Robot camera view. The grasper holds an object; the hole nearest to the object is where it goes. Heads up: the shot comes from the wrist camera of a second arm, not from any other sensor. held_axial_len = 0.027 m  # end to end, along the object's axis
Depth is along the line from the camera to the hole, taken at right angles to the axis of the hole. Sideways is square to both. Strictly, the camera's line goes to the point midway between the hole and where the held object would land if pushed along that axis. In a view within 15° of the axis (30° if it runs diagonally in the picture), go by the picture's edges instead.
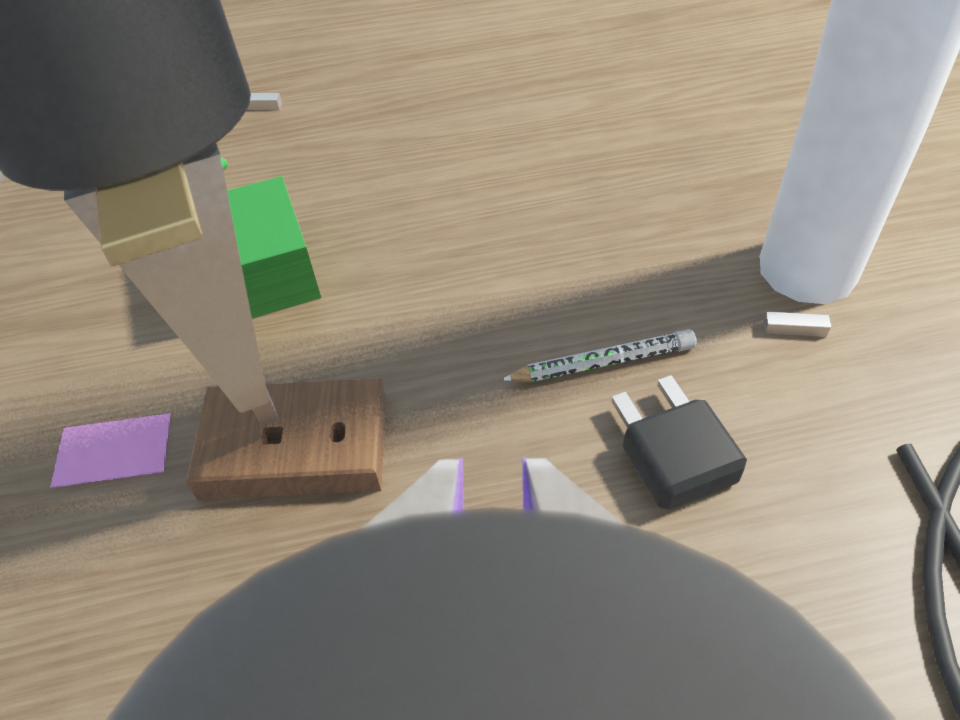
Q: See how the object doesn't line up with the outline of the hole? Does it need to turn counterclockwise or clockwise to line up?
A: clockwise
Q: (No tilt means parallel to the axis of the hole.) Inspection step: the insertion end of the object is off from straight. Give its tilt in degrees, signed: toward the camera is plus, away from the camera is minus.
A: -11°
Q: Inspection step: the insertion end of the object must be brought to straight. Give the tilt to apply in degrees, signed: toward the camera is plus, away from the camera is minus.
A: 11°
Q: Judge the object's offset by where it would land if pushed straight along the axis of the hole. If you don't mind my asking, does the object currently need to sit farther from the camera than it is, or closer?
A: closer
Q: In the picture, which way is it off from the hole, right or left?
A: right
